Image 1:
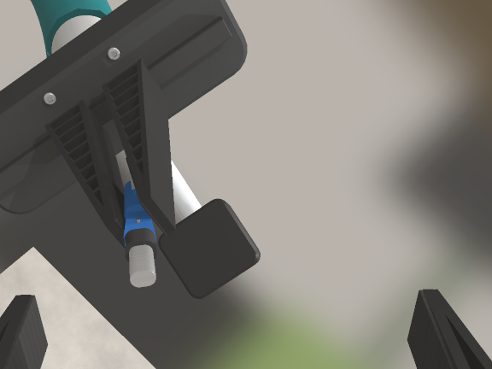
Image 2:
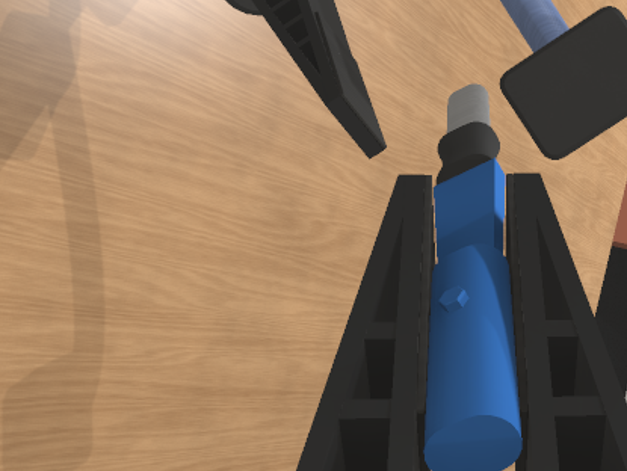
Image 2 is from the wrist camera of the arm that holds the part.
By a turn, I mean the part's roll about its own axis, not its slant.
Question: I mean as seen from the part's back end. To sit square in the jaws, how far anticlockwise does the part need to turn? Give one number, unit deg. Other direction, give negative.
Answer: -27.0
